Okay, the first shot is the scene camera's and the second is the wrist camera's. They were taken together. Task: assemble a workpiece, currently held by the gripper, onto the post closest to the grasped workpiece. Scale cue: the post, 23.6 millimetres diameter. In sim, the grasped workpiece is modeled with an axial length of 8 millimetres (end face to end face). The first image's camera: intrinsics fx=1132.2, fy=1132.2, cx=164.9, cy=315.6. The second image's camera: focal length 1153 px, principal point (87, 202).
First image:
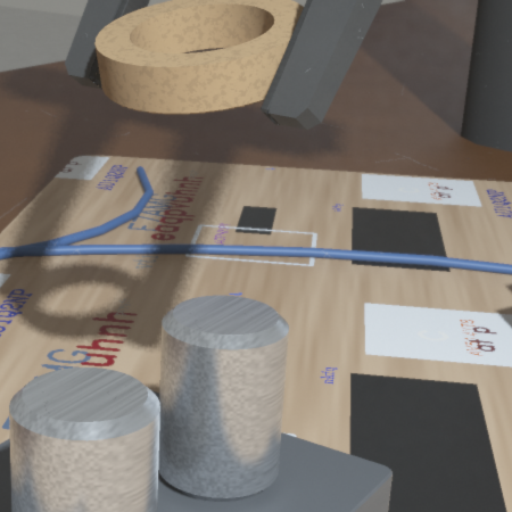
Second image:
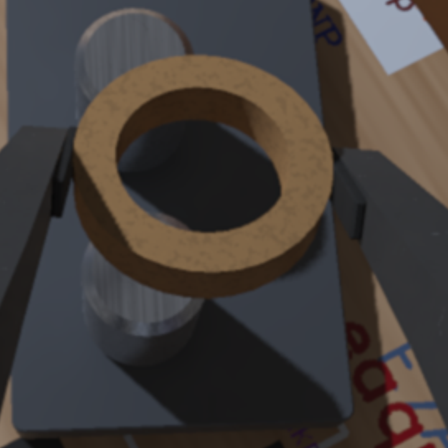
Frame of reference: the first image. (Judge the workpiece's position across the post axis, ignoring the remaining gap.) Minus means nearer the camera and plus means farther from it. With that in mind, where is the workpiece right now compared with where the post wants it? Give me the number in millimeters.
+2.7 mm
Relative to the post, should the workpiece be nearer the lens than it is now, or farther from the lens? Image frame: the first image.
Nearer
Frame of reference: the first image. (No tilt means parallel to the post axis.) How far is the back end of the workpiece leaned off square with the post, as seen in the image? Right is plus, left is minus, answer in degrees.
-8°
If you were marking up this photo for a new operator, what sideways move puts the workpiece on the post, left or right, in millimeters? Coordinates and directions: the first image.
Right, 5.4 mm
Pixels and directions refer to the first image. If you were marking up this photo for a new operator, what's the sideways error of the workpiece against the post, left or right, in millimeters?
Left, 5.4 mm
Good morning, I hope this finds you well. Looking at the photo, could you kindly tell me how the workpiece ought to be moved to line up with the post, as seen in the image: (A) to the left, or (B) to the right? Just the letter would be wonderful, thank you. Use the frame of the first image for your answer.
B
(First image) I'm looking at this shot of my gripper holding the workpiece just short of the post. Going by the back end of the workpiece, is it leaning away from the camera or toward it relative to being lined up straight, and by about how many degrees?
Toward the camera, 11°
